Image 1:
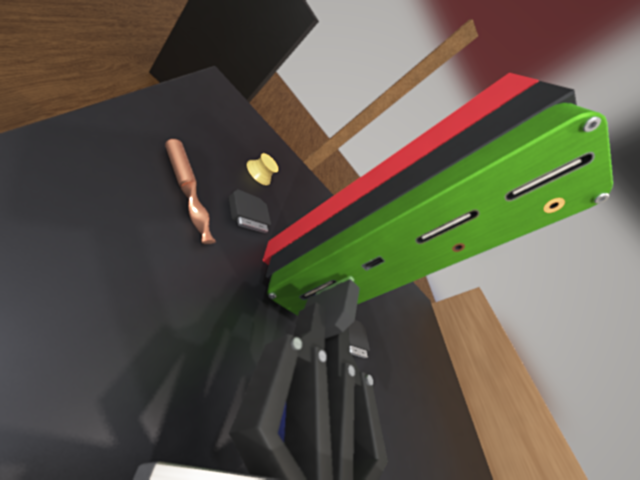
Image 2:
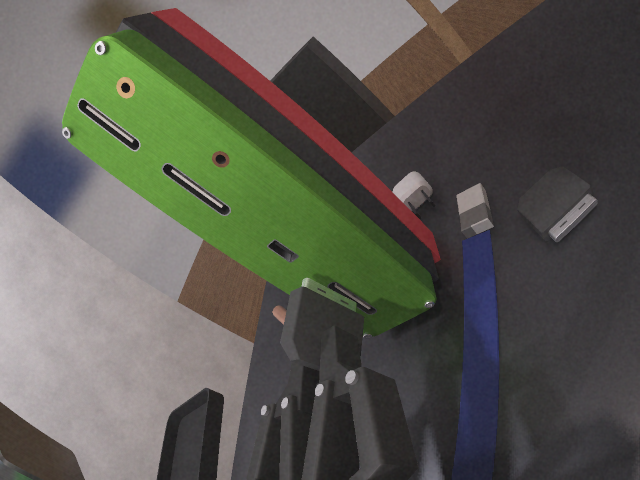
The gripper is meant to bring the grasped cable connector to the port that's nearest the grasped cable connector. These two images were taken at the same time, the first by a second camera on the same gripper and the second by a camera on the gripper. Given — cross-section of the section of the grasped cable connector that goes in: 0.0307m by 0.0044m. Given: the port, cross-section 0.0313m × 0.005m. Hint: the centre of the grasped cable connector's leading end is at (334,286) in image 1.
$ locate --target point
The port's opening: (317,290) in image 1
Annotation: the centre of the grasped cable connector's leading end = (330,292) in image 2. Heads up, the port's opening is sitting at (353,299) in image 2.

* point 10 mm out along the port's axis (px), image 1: (317,302)
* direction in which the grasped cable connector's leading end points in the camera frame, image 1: [0.24, -0.55, 0.80]
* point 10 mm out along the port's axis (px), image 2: (353,316)
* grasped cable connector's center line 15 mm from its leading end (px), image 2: (326,322)
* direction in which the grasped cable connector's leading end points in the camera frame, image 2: [0.14, -0.79, 0.59]
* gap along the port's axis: 4.0 mm
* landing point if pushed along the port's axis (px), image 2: (331,285)
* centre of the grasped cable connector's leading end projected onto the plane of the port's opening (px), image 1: (334,281)
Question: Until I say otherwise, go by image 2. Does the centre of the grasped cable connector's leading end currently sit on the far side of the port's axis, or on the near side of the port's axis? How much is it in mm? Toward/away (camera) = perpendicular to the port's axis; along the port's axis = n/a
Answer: near side, 10.3 mm
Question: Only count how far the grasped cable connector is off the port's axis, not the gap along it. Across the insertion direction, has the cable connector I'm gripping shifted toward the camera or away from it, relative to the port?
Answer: It has shifted toward the camera.
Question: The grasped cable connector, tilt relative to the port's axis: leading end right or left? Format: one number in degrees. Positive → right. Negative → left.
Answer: 6
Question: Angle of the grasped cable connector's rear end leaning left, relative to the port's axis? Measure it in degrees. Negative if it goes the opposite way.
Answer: 6
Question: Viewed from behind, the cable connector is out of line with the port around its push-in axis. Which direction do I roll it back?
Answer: Clockwise
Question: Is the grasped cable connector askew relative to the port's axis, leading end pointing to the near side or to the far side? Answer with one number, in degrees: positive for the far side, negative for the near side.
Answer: -12
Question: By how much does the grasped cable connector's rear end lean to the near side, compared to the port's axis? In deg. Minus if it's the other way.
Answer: -12
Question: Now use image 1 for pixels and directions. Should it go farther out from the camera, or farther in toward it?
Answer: Farther out from the camera, 10.0 mm.
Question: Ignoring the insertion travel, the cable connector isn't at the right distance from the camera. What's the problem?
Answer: It's too close to the camera.
